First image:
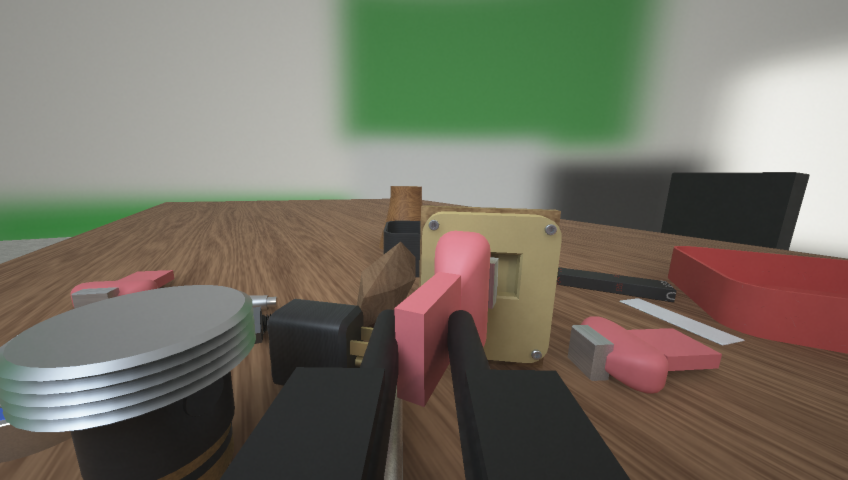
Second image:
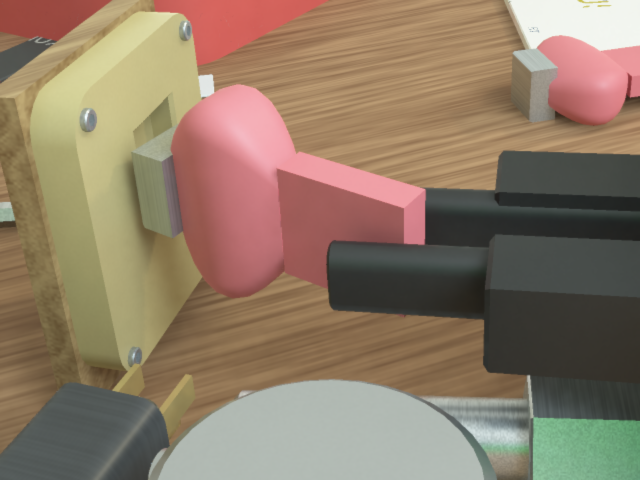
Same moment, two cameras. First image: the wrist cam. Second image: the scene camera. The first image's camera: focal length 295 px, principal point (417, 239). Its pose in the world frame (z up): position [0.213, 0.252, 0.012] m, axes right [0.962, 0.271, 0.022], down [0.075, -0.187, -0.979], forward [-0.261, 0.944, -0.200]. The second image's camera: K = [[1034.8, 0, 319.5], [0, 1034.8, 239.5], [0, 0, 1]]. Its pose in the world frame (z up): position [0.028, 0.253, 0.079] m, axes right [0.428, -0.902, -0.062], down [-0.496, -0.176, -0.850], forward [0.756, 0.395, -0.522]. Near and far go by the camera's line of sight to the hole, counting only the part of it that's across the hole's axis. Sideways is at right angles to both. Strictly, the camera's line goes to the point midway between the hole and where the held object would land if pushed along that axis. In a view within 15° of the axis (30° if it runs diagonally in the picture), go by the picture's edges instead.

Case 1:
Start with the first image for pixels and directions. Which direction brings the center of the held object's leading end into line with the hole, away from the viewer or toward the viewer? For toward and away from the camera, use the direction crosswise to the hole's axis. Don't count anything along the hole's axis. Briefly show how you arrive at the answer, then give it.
The first image: tip at (475, 276), hole at (496, 275)
The second image: tip at (165, 170), hole at (160, 153)
Let g be the gap along the axis, d the offset away from the first image's camera, and s the offset to the right in the first image
s ≈ -9.0 mm
In the first image it looks -3.3 mm out along the axis: 0.34 g + 0.94 d + 0.08 s = -3.3
In the second image it looks 1.4 mm out along the axis: 0.91 g + 0.32 d + 0.27 s = 1.4
Solving: g = 5.9 mm, d = -4.9 mm
=> away
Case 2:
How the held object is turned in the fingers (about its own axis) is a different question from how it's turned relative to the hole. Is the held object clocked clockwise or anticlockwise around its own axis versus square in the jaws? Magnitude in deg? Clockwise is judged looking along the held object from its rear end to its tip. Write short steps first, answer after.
Across its tip, its midline runs from (455, 273) to (496, 279)
Square in the fingers, that would run from (456, 273) to (496, 279)
So it's rolled about 0°
=> 0°
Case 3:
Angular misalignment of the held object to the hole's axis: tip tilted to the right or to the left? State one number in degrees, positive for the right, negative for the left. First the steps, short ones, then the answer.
Tip at (475, 276)
50 mm back along its center line: (435, 326)
If it were straight, that would be at (488, 329)
The difference has a component of 50.3 px to the left
At about 3.25 px/mm, that's 50.3 / 3.25 = 15.5 mm
Its rear end leans asin(15.5 / 50) = 18° that way, so its tip points to the right
=> 18
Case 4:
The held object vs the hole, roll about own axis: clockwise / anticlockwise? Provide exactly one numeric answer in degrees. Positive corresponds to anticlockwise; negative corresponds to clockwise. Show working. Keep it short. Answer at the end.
Across its tip, its midline runs from (455, 273) to (496, 279)
Matched to the hole, that would run from (456, 272) to (496, 279)
So it's rolled about 1° anticlockwise
=> 1
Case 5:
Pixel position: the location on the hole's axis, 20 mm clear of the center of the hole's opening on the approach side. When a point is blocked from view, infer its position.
(503, 290)
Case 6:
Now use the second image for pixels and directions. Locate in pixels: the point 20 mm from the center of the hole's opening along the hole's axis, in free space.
(236, 159)
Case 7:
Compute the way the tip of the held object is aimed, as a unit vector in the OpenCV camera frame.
[-0.82, -0.29, 0.50]
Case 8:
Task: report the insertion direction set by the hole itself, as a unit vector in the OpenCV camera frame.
[-0.96, -0.10, 0.27]
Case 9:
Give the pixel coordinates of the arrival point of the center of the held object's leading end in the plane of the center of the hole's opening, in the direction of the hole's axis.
(142, 168)
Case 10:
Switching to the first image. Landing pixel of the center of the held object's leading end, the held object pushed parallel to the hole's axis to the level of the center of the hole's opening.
(474, 272)
